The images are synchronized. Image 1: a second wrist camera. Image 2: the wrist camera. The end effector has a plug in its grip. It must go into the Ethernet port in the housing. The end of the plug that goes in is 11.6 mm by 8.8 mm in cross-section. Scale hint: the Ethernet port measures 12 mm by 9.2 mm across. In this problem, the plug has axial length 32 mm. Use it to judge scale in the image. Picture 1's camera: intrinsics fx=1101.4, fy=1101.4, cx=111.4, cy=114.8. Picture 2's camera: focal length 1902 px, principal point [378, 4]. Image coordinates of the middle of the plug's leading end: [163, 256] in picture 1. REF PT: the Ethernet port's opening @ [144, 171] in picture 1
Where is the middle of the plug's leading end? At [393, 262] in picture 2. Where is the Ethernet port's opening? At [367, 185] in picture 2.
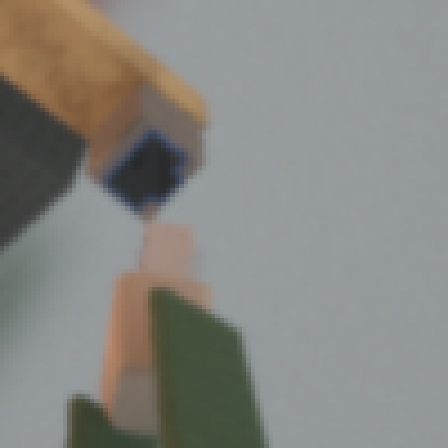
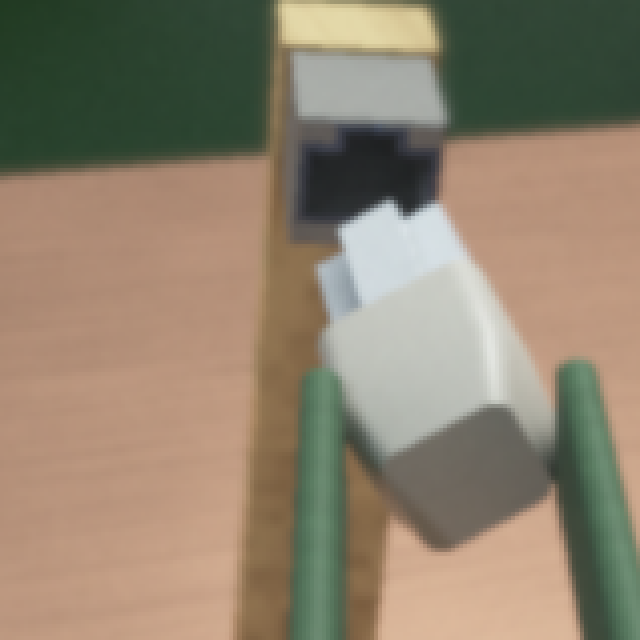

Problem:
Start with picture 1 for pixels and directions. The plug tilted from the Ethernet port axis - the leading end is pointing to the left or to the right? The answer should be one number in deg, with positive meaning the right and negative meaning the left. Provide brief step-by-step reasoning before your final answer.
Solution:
Leading end at [163, 256]
30 mm back along its center line: [154, 390]
If it were straight, that would be at [165, 378]
The difference has a component of 10.8 px to the left
At about 8.18 px/mm, that's 10.8 / 8.18 = 1.3 mm
Its tail end leans asin(1.3 / 30) = 2° that way, so its leading end points to the right
So: 2
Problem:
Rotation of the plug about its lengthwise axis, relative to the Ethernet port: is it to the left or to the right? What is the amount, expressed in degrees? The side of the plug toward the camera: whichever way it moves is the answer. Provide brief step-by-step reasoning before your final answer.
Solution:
Across its leading end, its midline runs from [134, 252] to [193, 261]
Matched to the Ethernet port, that would run from [140, 239] to [186, 273]
So it's rolled about 32° to the left
So: left, 32°
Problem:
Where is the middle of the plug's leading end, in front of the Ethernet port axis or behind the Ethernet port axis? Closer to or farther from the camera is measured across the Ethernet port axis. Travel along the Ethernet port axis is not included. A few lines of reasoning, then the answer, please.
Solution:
Picture 1: leading end at [163, 256], Ethernet port at [144, 171]
Picture 2: leading end at [393, 262], Ethernet port at [367, 185]
Let g be the gap along the axis, d the offset away from picture 1's camera, and s the offset to the right in picture 1
s ≈ 3.0 mm
In picture 1 it looks 12.5 mm out along the axis: 0.42 g + 0.91 d - 0.02 s = 12.5
In picture 2 it looks 6.9 mm out along the axis: 0.44 g - 0.4 d - 0.8 s = 6.9
Solving: g = 23.7 mm, d = 2.9 mm
So: behind
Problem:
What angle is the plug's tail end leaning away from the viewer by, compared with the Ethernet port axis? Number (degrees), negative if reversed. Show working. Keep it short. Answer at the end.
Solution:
If it were straight, the plug would be seen about 29° from end-on
It's seen about 33° from end-on
Its tail end leans 33 - 29 = 4° away from the viewer, so its leading end points toward the viewer
So: 4
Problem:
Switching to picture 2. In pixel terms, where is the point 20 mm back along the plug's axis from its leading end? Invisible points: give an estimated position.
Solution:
[436, 386]
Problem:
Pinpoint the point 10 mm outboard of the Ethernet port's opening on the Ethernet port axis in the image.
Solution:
[375, 231]
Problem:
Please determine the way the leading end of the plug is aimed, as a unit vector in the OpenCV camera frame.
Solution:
[-0.15, -0.34, 0.93]
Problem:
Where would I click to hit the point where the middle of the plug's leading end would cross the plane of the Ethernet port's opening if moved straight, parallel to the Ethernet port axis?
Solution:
[372, 147]
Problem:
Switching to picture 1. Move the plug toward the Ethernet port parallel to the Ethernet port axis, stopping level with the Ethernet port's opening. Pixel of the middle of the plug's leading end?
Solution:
[162, 186]
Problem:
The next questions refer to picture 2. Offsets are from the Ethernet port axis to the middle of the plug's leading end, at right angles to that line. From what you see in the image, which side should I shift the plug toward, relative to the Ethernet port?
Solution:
The left
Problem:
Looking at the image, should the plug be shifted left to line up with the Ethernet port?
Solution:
Yes
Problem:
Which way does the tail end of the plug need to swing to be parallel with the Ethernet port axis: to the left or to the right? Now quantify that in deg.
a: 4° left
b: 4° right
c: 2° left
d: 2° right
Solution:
a
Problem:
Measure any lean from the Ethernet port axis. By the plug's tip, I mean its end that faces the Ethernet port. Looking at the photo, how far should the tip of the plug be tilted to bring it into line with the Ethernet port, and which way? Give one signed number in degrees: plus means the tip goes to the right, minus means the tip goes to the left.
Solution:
4°
